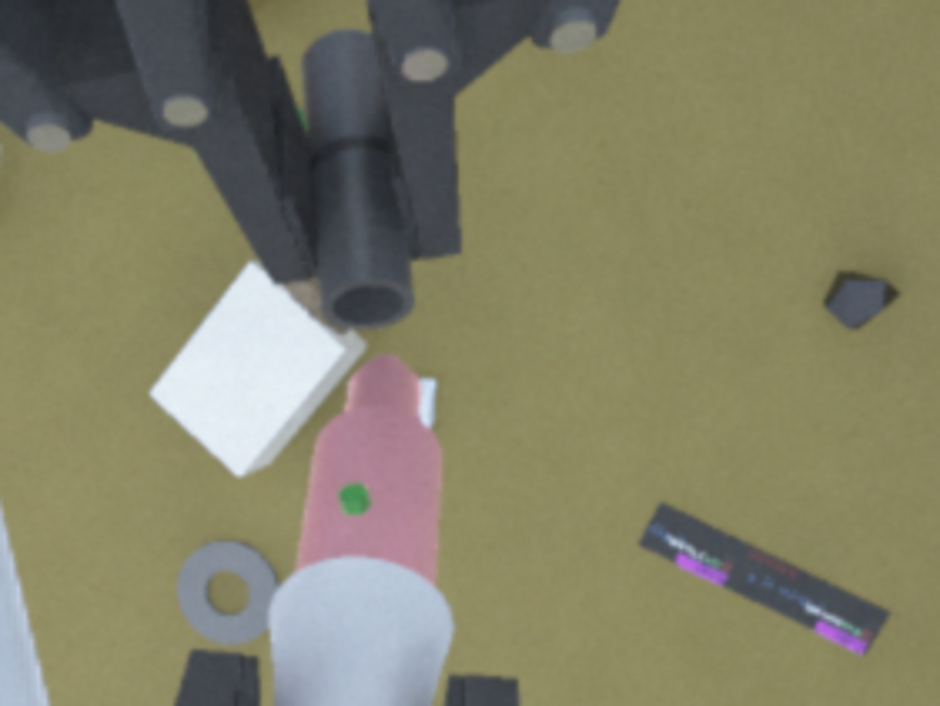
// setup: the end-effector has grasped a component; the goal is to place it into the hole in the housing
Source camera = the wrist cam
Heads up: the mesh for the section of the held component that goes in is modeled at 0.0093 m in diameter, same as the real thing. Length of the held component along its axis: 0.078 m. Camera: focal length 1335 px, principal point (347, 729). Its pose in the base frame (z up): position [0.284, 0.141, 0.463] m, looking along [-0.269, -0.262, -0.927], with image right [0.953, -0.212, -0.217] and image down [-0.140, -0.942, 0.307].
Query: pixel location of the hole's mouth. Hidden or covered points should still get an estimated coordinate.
(368, 305)
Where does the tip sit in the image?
(387, 369)
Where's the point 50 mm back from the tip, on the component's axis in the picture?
(358, 649)
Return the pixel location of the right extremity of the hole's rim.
(404, 301)
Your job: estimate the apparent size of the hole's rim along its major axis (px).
72 px
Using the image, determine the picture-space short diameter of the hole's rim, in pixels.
38 px
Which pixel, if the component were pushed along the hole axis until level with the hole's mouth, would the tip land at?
(381, 305)
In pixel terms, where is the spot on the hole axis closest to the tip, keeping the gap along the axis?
(373, 369)
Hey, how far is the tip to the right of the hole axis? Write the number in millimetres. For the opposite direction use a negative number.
1.8
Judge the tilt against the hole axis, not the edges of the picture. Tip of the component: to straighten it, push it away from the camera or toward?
Toward
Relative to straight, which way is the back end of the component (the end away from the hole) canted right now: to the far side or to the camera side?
Camera side
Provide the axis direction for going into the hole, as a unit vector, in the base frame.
[0.00, 0.87, -0.49]
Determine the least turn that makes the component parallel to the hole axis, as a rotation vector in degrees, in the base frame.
[28, 0, 1]
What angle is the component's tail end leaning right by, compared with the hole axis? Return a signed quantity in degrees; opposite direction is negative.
-6.9
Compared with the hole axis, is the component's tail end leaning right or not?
no
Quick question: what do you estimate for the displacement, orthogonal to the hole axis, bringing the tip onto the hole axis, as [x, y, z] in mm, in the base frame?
[-1.7, 0.3, 0.6]
